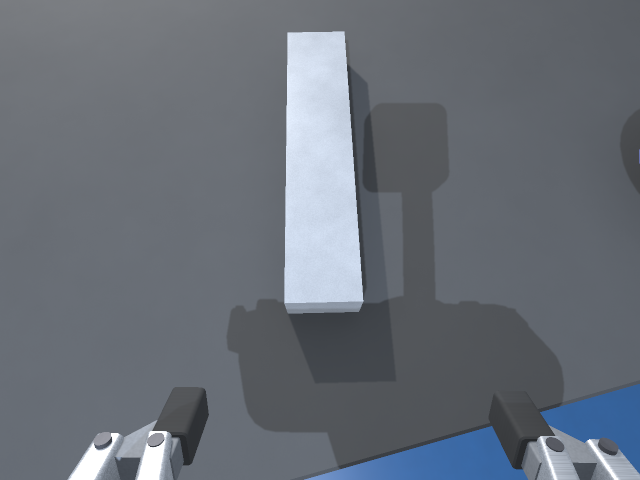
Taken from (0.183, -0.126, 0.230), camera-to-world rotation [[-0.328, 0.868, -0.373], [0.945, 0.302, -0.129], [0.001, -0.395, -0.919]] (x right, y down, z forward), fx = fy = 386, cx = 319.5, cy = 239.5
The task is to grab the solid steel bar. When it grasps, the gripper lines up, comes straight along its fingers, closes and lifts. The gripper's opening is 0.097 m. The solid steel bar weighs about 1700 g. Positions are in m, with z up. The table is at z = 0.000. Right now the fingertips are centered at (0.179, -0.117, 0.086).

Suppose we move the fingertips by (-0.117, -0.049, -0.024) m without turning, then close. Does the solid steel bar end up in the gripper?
No

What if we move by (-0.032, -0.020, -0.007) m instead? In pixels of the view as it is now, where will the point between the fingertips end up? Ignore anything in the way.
(323, 303)

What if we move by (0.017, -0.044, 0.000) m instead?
(209, 408)
